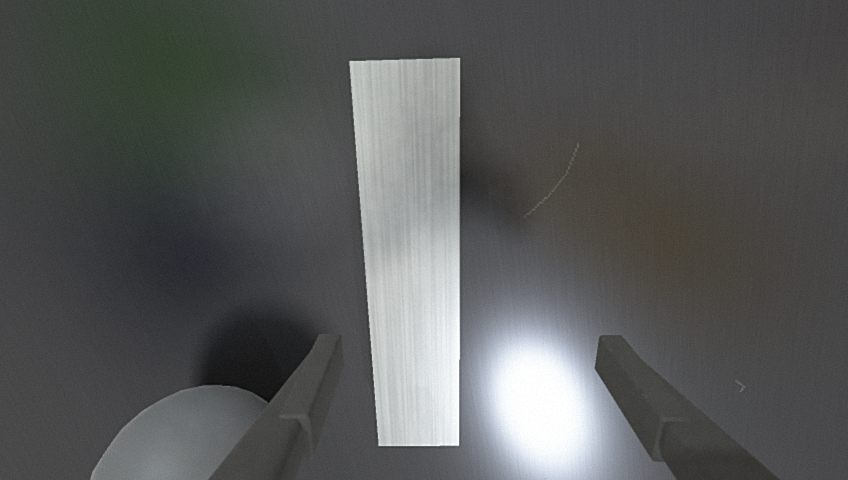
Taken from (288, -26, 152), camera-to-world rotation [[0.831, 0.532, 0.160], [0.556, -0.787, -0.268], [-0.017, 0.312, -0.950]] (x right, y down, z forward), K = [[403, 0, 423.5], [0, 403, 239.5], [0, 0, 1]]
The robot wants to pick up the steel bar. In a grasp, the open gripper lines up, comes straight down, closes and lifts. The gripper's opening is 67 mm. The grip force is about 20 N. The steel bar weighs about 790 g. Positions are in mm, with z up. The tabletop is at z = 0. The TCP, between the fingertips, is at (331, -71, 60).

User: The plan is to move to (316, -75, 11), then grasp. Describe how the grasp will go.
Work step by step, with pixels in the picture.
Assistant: Open fingertips: (330, 265) and (509, 265)
Their height above the table: 11 mm
Way in: clear.
The fingers overlap it by 10 mm from their tips.
Width at the pads: 32 mm
Once gripped, the pads press on it head-on.
Weight: about 790 g
Center of mass: (413, 271), 3 mm horizontally from the middle of where it's gripped
The pads can hold that.
Answer: It's held firmly, and lifts cleanly.

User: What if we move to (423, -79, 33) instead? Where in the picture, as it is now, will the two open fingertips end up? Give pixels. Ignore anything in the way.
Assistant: (563, 444) and (745, 446)
